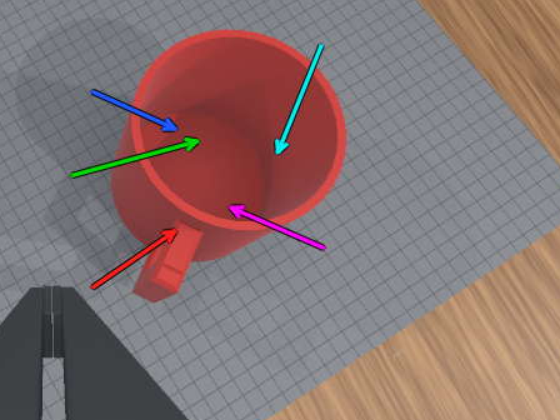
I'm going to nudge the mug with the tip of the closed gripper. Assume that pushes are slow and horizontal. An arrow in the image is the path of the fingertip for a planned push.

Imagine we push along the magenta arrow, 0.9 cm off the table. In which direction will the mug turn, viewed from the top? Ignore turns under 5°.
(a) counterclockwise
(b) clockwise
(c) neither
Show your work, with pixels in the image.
The push goes from (323, 247) to (231, 207).
In the image, it goes mostly left.
The center of mass is at (202, 172). Projected to the push's height, it's at (188, 188).
The push's line passes through the center of mass.
Pushing left, through the center of mass, slides it with almost no turn.
Answer: c
